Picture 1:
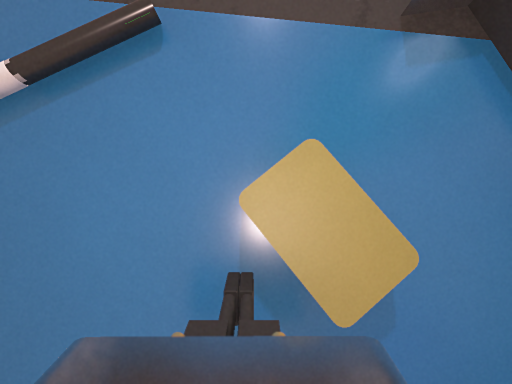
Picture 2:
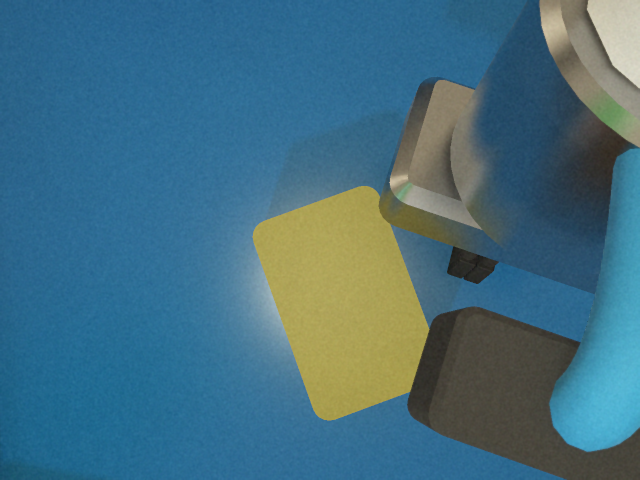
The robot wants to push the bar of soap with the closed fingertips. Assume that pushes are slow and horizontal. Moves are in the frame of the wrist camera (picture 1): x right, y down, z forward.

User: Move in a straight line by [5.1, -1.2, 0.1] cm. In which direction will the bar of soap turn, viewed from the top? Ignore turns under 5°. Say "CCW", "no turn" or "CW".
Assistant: CCW
